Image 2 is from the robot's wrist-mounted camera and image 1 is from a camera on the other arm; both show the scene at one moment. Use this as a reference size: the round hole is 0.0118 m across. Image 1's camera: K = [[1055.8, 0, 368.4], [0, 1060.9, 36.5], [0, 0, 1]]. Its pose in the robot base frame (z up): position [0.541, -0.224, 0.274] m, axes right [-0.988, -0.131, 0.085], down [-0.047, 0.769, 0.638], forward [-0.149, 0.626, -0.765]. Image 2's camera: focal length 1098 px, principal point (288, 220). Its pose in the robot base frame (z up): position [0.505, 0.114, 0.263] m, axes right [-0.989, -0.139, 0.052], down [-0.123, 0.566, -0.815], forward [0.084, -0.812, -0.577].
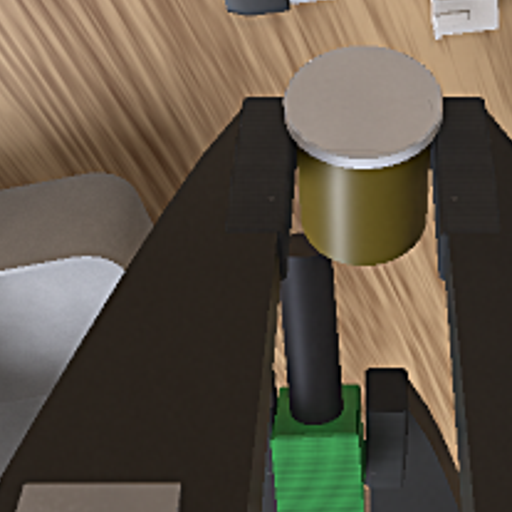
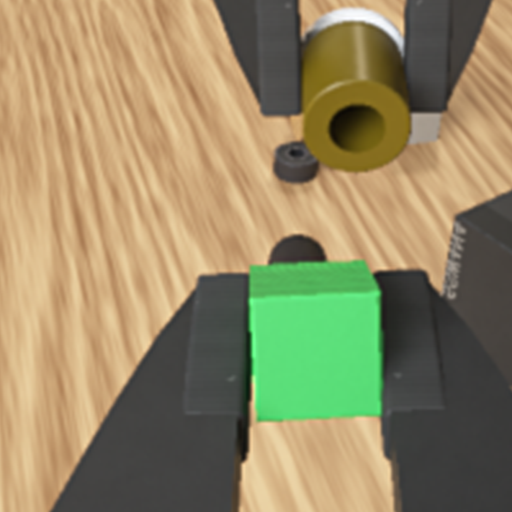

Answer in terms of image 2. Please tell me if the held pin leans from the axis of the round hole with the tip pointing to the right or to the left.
Left
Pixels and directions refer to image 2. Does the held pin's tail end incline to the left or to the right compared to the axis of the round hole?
Right
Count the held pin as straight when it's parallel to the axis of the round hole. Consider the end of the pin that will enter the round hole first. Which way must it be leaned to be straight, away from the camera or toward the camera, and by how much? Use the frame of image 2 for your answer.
Toward the camera, 26.1°
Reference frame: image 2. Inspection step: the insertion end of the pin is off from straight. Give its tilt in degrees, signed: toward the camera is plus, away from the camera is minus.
-26.1°
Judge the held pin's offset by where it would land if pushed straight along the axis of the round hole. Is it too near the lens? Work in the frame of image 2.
No
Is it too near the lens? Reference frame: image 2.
No
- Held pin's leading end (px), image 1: (303, 244)
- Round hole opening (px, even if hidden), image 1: (363, 215)
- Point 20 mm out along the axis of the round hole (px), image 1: (364, 282)
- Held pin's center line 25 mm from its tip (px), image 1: (312, 353)
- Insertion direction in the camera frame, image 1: [0.00, -0.75, -0.66]
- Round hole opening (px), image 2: (357, 128)
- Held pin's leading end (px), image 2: (297, 263)
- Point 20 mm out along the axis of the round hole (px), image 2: (361, 185)
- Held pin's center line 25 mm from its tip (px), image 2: (304, 296)
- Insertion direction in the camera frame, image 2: [0.01, -0.60, 0.80]
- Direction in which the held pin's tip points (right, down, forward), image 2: [-0.04, -0.19, 0.98]
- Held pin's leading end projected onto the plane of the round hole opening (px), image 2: (297, 185)
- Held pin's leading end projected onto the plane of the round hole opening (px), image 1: (297, 157)
